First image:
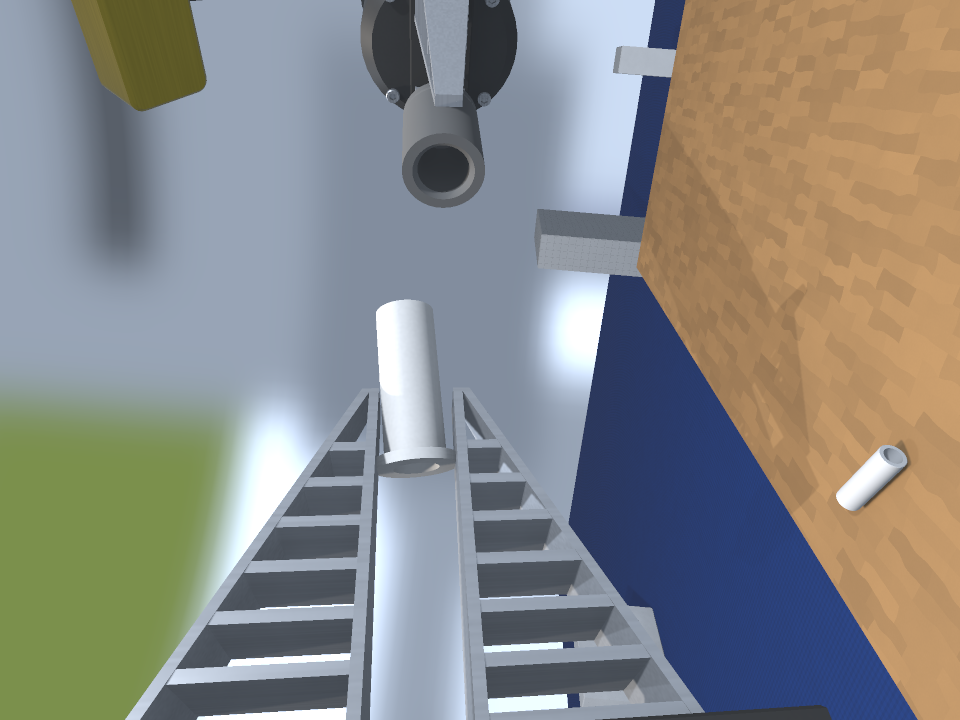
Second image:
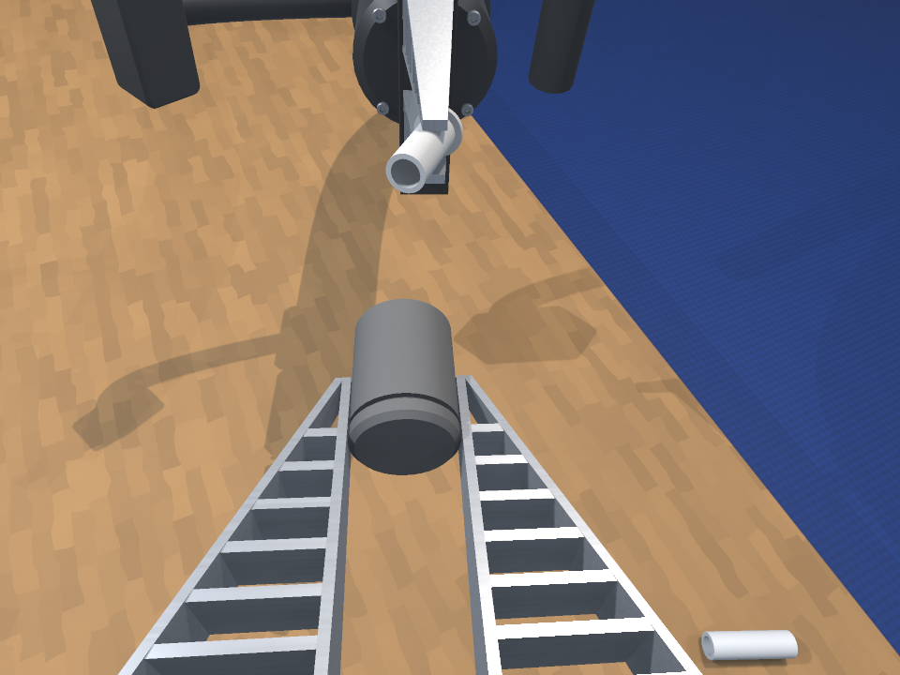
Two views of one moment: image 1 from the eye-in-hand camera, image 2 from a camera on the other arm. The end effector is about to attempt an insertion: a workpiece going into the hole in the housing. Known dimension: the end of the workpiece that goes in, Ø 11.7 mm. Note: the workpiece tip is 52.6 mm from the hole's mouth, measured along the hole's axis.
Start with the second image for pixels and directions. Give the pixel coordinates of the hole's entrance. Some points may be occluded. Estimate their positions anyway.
(403, 334)
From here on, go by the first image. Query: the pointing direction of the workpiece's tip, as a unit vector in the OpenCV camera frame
[-0.11, -0.92, 0.37]
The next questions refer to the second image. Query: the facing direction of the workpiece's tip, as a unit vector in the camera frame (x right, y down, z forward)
[-0.28, 0.63, -0.72]
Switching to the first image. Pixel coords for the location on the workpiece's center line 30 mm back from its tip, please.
(415, 455)
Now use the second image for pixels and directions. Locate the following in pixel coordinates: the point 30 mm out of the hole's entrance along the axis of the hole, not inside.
(402, 252)
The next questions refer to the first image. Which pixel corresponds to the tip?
(404, 313)
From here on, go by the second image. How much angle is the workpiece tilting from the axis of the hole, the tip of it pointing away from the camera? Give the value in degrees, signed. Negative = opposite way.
-4
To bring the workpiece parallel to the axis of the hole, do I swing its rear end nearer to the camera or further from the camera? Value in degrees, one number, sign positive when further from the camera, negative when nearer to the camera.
-4
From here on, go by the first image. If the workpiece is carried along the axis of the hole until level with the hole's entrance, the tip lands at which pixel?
(406, 175)
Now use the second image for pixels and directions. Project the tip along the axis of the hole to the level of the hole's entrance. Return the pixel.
(408, 302)
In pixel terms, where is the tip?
(405, 173)
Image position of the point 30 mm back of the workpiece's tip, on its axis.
(437, 133)
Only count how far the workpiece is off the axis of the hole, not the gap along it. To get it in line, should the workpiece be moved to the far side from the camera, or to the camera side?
To the far side from the camera, 9.8 mm.
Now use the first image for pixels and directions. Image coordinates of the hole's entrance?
(443, 172)
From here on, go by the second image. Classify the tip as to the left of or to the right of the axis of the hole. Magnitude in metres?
Right, 0.0013 m
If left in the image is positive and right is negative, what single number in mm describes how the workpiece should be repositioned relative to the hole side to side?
+1.3 mm
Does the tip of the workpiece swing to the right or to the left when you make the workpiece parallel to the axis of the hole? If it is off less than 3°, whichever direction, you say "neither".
Right
